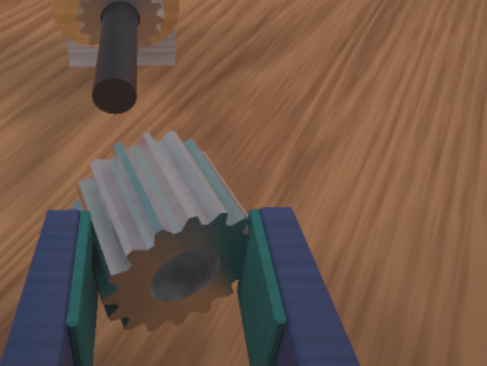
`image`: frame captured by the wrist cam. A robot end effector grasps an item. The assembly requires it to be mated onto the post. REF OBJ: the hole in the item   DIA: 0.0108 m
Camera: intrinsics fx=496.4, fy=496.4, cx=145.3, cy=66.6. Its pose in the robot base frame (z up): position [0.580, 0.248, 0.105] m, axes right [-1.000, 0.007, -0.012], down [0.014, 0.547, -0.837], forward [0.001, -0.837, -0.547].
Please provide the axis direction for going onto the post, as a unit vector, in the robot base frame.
[0.00, -1.00, 0.00]

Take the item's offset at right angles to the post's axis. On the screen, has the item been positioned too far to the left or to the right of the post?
It has been positioned too far to the right.

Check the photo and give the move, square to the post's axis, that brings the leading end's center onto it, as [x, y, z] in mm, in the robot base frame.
[6.0, 0.0, -0.9]

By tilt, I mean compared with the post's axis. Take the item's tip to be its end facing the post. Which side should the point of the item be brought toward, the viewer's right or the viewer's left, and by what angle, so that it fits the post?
The viewer's right, 20°

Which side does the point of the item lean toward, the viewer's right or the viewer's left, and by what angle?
The viewer's left, 20°

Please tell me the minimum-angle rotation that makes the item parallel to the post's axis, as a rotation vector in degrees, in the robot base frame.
[0, 0, -20]
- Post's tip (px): (114, 96)
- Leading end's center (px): (142, 188)
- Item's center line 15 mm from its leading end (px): (178, 261)
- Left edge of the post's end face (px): (92, 95)
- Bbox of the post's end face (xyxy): [92, 78, 136, 114]
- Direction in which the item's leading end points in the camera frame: [-0.35, -0.51, 0.79]
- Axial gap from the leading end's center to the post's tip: 27 mm
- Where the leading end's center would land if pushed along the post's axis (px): (142, 92)
